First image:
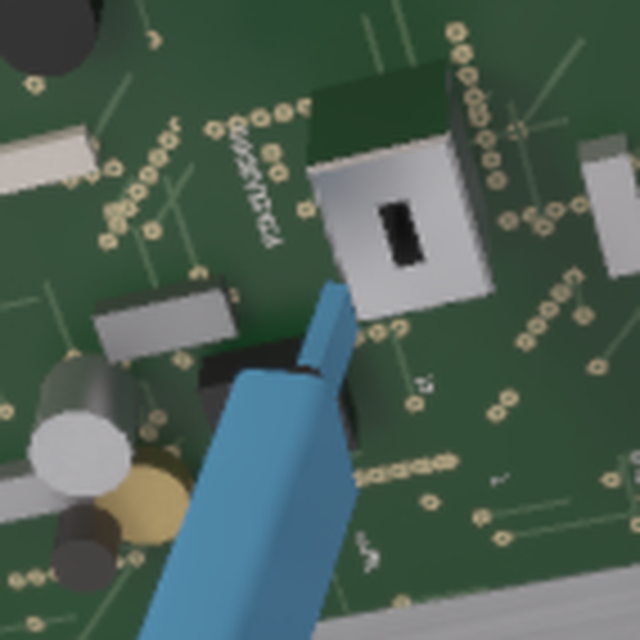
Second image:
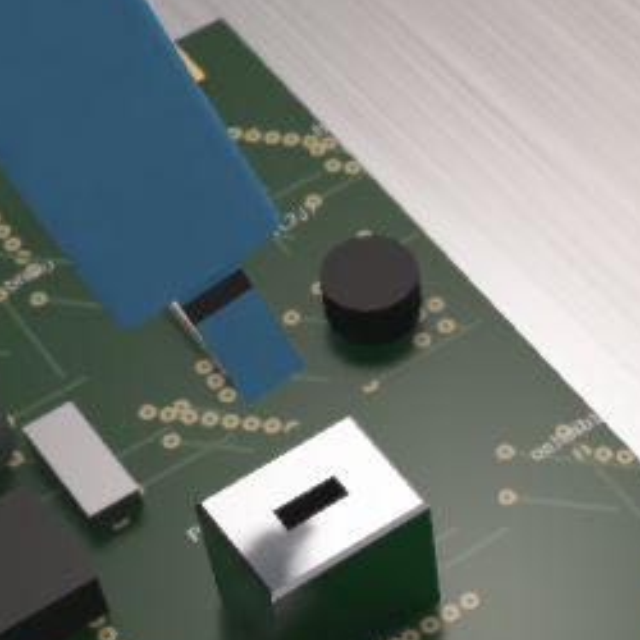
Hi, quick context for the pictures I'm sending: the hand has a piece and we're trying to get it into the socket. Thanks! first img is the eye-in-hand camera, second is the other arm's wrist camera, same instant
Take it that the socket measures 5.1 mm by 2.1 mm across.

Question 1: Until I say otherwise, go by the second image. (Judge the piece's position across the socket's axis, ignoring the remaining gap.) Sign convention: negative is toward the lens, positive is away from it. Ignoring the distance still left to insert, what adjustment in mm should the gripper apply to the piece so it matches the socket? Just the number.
-4
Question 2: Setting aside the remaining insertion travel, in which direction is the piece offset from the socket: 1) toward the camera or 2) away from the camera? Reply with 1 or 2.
2
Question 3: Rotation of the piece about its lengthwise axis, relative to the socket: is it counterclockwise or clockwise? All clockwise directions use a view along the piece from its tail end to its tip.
Clockwise
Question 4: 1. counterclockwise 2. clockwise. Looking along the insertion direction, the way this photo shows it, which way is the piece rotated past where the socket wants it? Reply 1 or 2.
2
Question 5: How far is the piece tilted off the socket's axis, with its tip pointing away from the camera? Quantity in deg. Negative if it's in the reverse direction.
-11
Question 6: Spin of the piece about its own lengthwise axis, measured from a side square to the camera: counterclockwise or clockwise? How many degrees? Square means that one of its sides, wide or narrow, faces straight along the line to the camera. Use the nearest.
1° clockwise
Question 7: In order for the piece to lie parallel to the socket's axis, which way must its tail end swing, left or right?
Right
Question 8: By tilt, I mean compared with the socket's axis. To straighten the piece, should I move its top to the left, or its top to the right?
Top to the right
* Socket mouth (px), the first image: (401, 234)
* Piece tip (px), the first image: (342, 305)
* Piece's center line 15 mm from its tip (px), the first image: (281, 482)
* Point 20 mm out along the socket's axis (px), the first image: (404, 396)
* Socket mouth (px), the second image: (311, 502)
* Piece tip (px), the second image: (273, 380)
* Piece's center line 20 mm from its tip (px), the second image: (117, 150)
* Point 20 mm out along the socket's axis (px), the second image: (273, 309)
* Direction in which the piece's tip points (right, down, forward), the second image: [0.37, 0.57, 0.73]
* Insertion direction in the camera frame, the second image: [0.03, 0.51, 0.86]
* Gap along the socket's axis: 9 mm
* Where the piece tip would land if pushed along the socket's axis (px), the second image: (289, 461)
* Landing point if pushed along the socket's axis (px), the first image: (344, 238)
